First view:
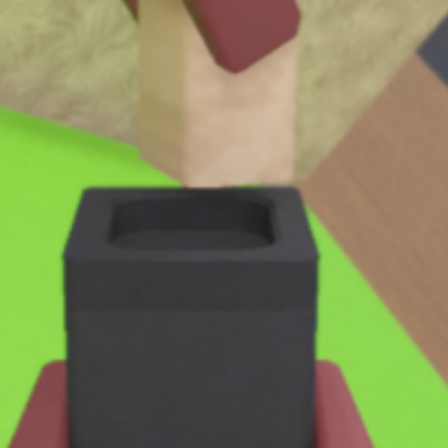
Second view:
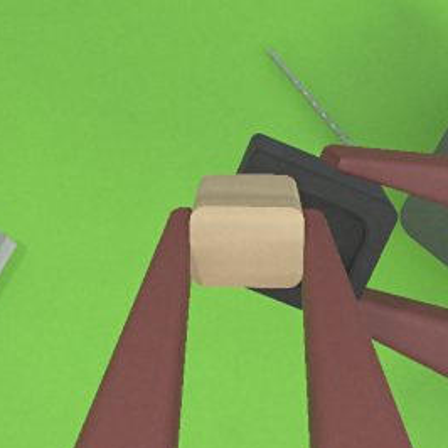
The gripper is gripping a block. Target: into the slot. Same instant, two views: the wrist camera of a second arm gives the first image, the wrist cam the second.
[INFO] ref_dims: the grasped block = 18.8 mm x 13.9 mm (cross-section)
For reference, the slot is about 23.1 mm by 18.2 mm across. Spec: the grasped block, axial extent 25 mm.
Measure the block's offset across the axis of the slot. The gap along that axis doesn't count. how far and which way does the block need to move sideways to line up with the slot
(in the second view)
10.0 mm right
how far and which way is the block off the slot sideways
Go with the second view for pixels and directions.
10.0 mm left
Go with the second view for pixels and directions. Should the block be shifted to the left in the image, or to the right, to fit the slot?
It should be shifted to the right.
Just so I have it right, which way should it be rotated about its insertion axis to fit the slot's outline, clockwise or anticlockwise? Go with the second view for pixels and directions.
Clockwise
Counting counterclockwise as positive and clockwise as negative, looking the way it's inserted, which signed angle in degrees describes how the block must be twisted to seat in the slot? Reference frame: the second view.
-22°
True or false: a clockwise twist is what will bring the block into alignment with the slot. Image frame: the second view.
True
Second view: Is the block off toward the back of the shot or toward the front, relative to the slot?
Toward the front
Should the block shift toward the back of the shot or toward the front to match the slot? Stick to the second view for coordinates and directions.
Toward the back
